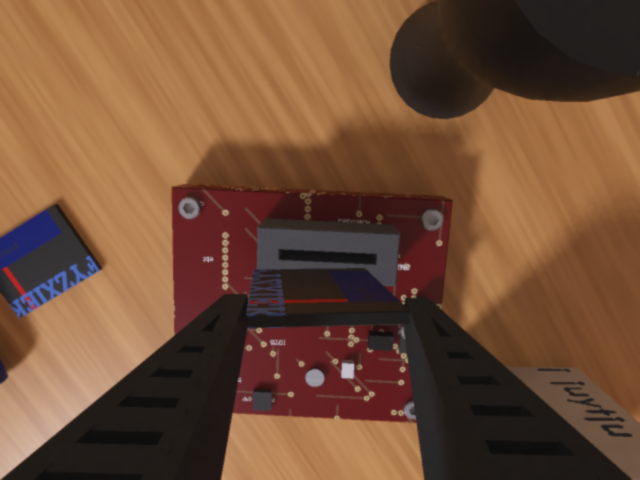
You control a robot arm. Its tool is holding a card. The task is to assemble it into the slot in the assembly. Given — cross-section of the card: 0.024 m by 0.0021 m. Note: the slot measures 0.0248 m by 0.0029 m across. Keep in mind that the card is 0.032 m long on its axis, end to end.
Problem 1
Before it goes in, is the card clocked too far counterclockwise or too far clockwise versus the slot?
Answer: counterclockwise
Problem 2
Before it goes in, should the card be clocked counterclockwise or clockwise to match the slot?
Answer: clockwise
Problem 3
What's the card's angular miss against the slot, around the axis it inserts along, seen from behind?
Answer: 2 degrees counterclockwise
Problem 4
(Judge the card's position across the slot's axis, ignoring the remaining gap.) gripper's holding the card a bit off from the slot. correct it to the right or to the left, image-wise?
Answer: to the right
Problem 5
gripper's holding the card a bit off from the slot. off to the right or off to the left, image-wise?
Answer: to the left
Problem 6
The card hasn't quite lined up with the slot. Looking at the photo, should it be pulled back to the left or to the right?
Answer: It should be pulled back to the right.
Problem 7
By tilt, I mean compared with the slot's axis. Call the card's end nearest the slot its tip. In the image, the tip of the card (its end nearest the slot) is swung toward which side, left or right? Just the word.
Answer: left
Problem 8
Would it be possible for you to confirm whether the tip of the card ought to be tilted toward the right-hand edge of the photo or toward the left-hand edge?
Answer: It ought to be tilted toward the right-hand edge.
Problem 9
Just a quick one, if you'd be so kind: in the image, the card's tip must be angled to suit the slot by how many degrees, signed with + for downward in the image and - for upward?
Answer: -3°
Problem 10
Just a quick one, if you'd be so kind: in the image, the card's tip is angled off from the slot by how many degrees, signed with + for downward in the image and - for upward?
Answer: +3°
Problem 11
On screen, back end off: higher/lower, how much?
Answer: Higher, 3°
